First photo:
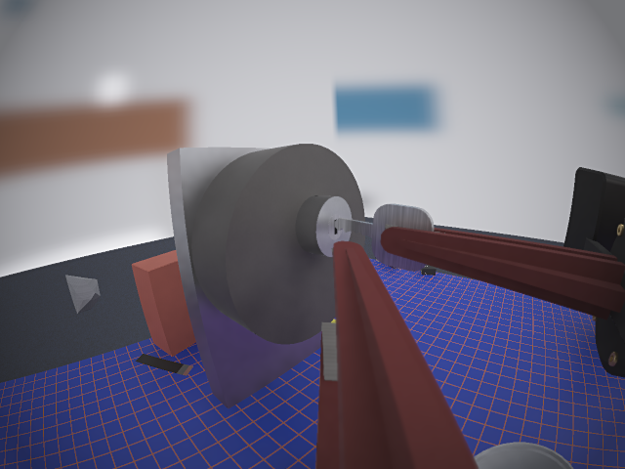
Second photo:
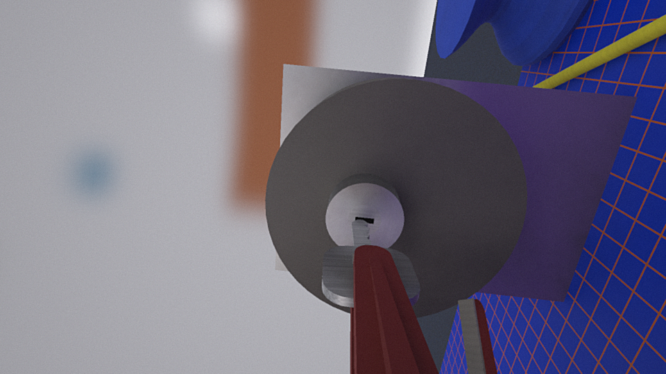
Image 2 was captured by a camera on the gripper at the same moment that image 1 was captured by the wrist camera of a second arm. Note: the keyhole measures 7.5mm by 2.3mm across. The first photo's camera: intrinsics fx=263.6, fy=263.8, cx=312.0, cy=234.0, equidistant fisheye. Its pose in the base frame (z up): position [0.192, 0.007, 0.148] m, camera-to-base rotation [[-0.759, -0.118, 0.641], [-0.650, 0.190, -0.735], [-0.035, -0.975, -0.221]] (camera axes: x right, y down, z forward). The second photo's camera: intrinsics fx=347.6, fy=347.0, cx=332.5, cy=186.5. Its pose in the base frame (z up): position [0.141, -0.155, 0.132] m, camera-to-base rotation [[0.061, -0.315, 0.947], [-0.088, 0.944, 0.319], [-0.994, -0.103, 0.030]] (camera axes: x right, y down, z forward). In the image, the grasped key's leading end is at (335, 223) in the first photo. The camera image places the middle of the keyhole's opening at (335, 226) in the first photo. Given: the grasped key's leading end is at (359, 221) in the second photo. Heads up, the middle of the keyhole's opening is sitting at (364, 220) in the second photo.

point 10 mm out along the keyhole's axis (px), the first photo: (352, 229)
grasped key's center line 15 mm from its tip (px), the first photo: (360, 228)
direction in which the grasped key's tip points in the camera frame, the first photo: [-0.75, -0.18, 0.64]
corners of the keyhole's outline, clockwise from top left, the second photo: (355, 216), (374, 218), (373, 223), (354, 221)
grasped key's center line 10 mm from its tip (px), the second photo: (361, 233)
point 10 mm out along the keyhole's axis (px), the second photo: (365, 231)
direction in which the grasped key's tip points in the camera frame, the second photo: [0.00, -0.34, 0.94]
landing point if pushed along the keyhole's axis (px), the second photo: (359, 221)
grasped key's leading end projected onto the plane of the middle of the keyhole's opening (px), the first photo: (334, 223)
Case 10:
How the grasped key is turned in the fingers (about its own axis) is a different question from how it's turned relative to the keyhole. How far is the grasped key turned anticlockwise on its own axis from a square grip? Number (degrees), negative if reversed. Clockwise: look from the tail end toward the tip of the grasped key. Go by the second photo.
2
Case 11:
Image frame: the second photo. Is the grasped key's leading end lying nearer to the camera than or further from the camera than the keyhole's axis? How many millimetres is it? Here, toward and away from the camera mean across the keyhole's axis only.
0.5 mm further
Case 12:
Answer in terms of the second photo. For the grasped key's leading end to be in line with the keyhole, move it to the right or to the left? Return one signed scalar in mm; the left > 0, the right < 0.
-1.9
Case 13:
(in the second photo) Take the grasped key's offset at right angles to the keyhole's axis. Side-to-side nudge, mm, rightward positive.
1.9 mm
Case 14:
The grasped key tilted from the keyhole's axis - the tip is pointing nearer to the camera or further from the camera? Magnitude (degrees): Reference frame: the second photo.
2 deg nearer
